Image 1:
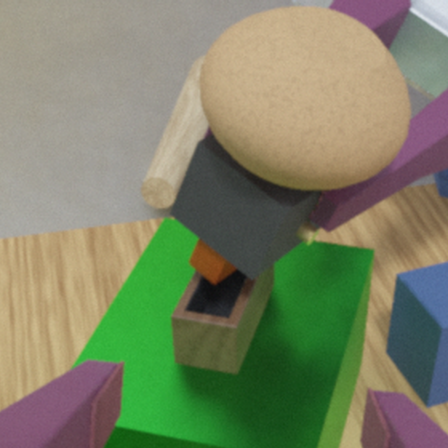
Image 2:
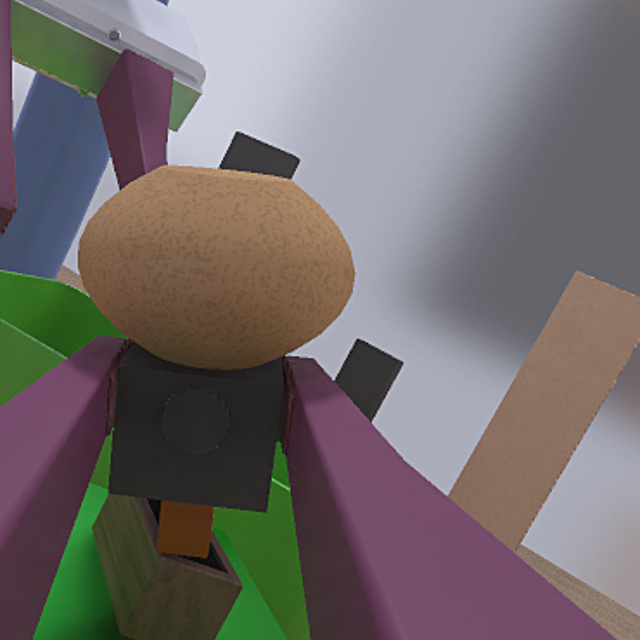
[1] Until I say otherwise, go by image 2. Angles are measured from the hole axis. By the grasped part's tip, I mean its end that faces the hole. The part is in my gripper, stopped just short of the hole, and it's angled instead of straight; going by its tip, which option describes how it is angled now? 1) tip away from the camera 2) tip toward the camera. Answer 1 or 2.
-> 1

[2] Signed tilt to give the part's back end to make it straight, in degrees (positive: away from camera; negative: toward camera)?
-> +10°

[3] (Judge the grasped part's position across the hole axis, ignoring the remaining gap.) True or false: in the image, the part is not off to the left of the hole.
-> True

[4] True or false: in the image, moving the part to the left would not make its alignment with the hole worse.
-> True

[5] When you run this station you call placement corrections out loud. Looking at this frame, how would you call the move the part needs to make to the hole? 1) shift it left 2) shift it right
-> 1

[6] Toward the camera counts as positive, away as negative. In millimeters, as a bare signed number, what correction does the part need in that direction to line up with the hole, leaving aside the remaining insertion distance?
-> -5.3

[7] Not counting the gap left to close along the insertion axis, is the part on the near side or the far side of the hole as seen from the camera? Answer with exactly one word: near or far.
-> near

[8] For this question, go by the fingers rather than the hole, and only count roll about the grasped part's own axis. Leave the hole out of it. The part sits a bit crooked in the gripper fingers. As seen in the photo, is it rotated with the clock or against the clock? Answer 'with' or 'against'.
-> with

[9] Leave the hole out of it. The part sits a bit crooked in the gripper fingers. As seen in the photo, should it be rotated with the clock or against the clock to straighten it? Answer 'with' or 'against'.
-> against

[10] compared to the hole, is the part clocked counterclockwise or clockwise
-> clockwise

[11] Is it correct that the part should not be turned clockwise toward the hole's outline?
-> Yes

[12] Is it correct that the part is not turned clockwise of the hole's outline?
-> No

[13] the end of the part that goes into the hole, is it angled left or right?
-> right

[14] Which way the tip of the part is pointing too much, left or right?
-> It points too much to the right.

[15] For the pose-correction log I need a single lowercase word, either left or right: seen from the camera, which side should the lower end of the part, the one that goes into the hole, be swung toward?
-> left
